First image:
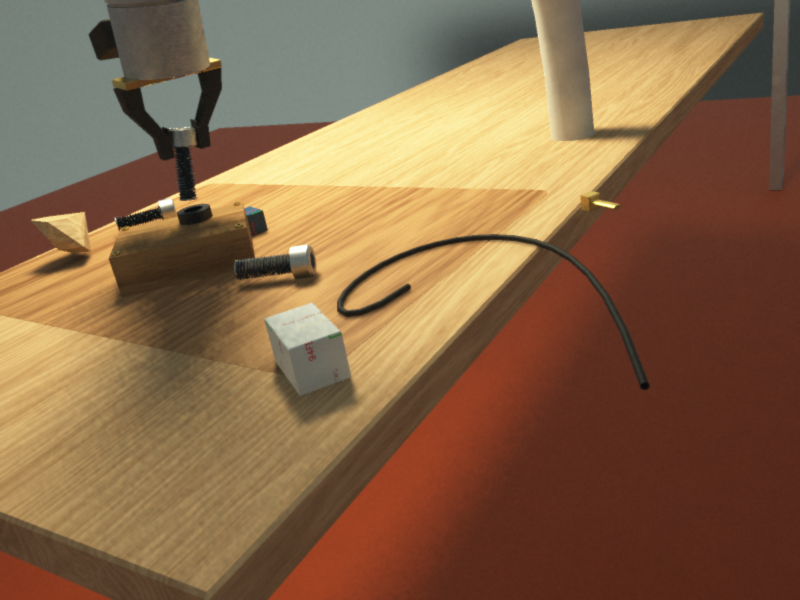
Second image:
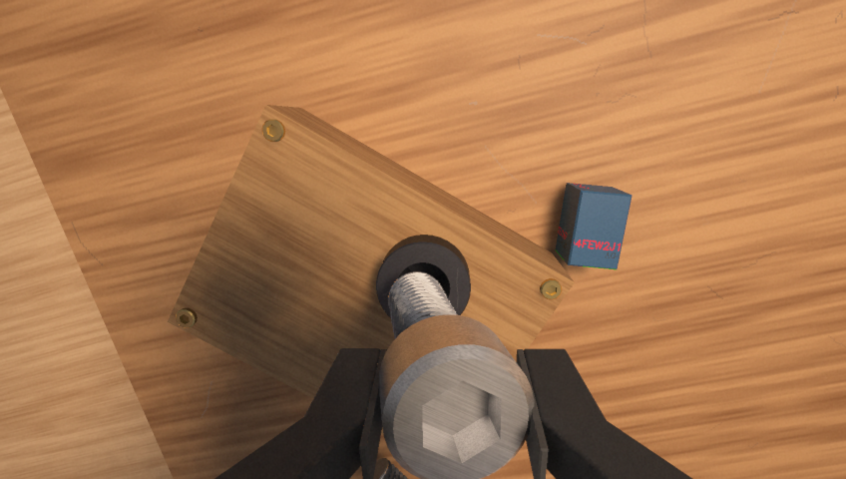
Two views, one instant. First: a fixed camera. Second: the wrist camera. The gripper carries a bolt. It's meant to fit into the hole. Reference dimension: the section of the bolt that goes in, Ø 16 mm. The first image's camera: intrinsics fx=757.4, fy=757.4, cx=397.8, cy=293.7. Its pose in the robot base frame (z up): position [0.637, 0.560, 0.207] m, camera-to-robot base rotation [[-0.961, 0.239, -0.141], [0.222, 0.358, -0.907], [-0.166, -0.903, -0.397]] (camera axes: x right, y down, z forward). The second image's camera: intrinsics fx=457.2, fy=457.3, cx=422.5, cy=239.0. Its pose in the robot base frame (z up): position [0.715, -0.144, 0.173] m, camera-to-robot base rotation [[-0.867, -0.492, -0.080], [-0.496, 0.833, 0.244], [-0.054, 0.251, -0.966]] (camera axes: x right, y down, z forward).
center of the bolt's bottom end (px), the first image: (188, 199)
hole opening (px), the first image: (193, 209)
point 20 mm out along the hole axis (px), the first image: (186, 186)
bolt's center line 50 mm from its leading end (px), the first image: (181, 140)
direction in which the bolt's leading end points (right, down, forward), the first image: [0.06, 0.97, 0.25]
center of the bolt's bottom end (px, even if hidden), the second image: (415, 297)
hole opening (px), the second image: (423, 288)
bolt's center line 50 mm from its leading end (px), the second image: (449, 389)
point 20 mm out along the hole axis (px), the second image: (419, 315)
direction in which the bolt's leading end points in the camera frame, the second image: [-0.14, -0.20, 0.97]
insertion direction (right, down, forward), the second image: [0.05, -0.25, 0.97]
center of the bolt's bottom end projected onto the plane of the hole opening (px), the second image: (417, 286)
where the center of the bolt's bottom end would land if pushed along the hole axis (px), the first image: (191, 209)
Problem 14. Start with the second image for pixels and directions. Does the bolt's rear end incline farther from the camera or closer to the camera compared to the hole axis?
closer
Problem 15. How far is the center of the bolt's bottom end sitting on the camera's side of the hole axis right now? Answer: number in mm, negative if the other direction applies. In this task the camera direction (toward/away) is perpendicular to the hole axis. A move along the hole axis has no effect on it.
0.3
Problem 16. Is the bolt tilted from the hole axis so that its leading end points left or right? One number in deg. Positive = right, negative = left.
-10.4
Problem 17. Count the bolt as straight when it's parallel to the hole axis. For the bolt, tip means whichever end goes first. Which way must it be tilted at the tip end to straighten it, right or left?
right
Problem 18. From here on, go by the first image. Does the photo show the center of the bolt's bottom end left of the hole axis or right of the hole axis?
left
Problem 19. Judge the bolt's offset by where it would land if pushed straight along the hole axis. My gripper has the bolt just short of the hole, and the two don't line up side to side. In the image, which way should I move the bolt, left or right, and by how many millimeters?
Right, 1.7 mm
